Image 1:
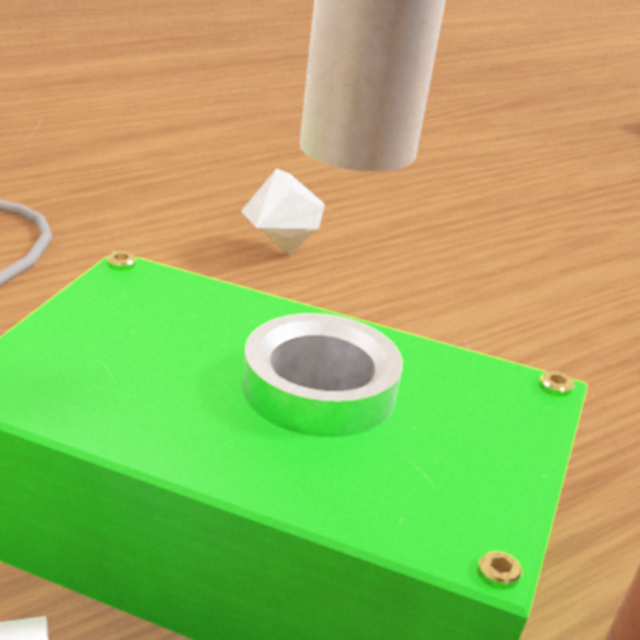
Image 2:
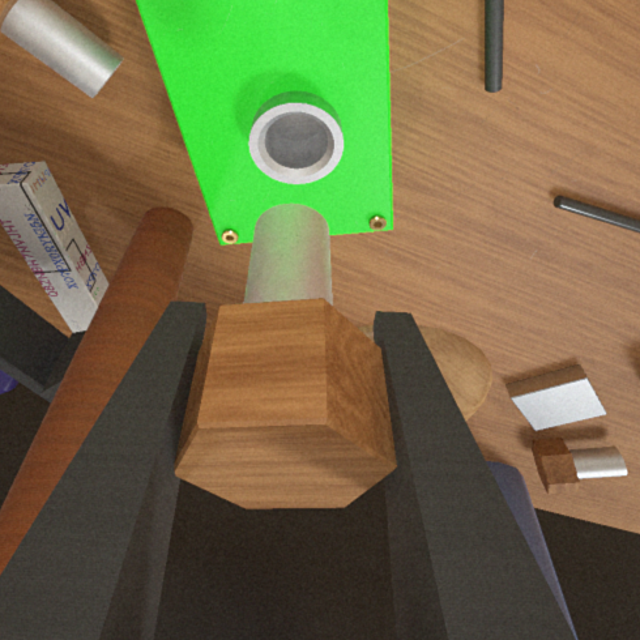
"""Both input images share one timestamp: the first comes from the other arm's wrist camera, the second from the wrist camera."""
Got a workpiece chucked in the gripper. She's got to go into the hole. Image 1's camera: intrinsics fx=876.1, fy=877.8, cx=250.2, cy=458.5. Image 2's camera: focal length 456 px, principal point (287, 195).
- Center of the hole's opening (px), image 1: (323, 354)
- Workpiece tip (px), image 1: (357, 148)
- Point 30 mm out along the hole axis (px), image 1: (347, 188)
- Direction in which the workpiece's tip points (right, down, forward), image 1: [-0.07, 0.77, 0.64]
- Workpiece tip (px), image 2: (291, 232)
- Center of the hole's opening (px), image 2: (296, 146)
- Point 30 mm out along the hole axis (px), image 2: (292, 212)
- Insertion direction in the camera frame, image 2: [0.04, -0.62, 0.79]
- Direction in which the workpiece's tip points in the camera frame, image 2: [0.04, -0.62, 0.79]
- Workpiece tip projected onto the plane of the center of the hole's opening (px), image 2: (295, 148)
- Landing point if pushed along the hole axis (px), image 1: (327, 355)
